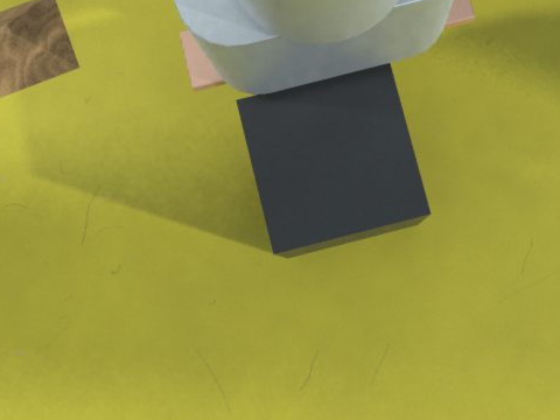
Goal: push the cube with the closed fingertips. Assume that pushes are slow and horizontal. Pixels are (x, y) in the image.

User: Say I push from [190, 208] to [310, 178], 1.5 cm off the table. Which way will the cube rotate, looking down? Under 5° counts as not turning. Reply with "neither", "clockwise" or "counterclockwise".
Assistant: neither
